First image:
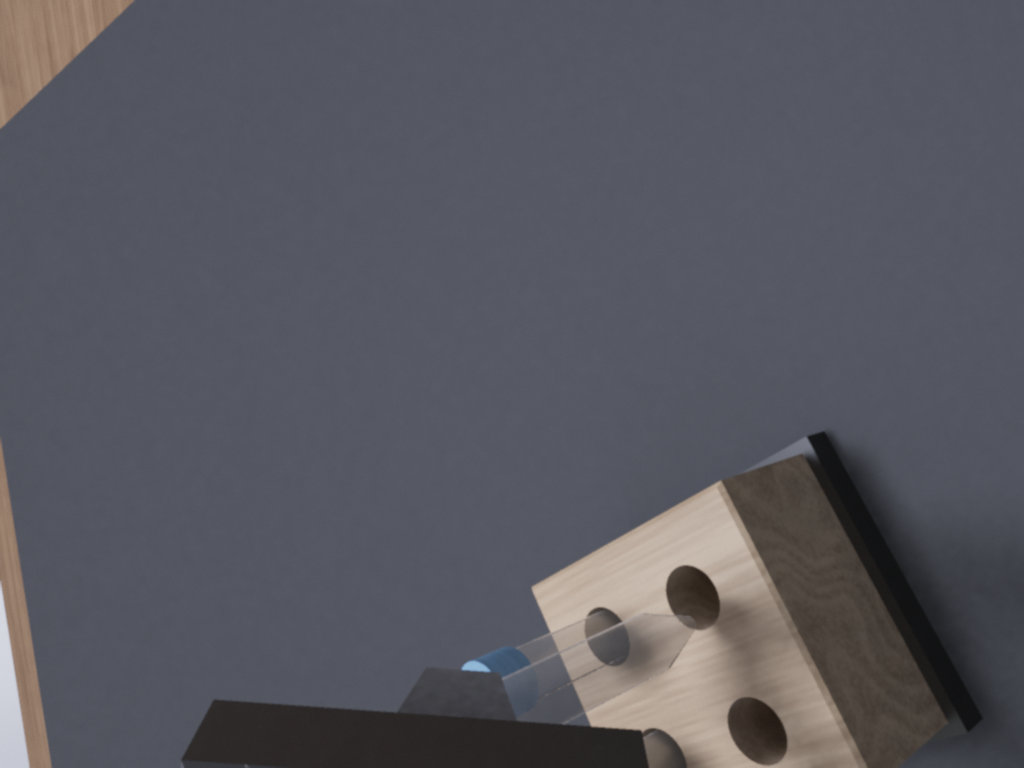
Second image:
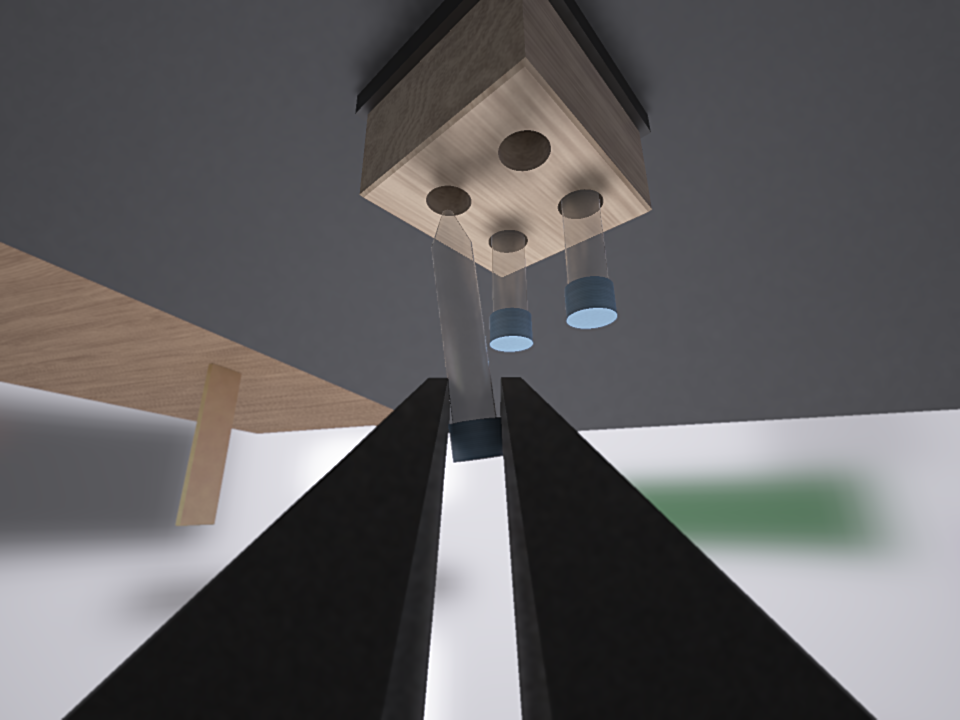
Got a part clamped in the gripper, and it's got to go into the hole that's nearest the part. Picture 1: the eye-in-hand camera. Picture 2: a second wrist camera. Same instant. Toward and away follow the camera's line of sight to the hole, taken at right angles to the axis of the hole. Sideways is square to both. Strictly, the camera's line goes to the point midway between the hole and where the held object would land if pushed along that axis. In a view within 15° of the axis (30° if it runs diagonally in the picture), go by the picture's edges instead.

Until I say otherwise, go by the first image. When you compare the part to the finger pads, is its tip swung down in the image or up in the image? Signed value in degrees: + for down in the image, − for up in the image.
-7
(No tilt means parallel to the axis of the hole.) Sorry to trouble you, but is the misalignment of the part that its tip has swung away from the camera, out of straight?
No
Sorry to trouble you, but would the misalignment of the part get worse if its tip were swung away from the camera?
No
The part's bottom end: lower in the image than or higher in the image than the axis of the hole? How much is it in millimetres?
4.4 mm lower
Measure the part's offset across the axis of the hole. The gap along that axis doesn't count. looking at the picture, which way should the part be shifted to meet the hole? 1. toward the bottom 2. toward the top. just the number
2
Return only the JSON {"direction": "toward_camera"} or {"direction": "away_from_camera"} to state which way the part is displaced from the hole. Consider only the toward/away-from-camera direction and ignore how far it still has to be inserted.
{"direction": "toward_camera"}
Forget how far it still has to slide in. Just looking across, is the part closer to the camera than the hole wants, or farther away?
closer
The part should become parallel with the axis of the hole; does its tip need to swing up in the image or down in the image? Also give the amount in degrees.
0°
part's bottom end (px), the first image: [691, 623]
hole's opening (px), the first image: [692, 597]
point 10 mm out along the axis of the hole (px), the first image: [662, 611]
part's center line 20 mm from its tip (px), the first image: [613, 661]
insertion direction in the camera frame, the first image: [0.72, -0.12, 0.68]
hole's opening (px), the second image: [448, 201]
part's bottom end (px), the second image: [447, 212]
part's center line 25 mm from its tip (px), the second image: [458, 296]
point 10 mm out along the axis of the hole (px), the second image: [448, 229]
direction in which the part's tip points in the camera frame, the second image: [-0.13, -0.97, 0.20]
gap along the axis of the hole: 8.7 mm
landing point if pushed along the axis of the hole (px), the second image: [447, 187]
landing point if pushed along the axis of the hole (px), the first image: [717, 610]
